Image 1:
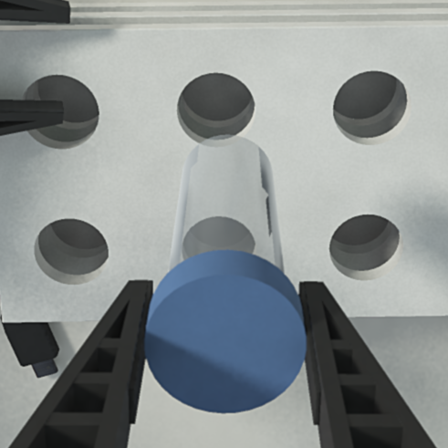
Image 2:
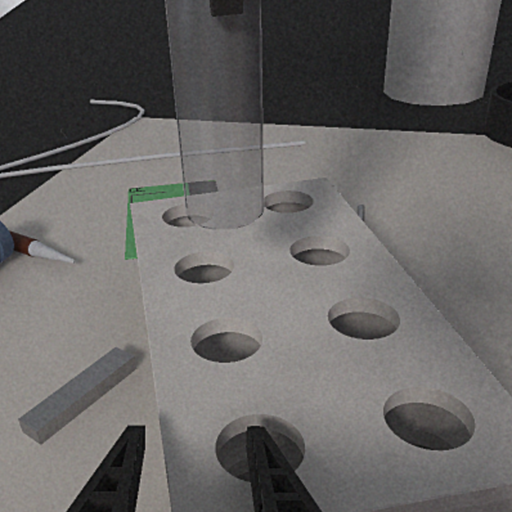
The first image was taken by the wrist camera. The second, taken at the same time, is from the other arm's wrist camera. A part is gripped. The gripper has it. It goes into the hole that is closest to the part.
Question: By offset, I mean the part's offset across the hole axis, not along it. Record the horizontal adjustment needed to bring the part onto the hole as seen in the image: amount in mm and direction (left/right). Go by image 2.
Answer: 1.8 mm left
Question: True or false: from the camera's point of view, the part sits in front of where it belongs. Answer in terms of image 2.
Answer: False
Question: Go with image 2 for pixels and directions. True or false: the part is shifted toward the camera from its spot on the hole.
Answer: False
